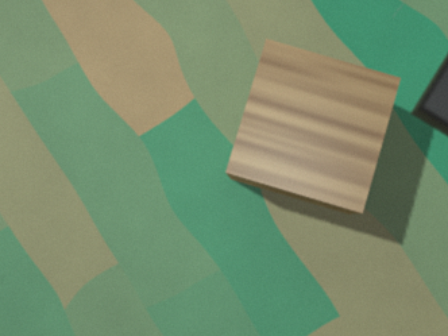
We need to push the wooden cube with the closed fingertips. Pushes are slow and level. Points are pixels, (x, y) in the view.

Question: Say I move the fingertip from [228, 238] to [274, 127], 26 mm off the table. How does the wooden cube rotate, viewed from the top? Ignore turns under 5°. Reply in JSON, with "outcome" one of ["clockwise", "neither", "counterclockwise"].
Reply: {"outcome": "clockwise"}
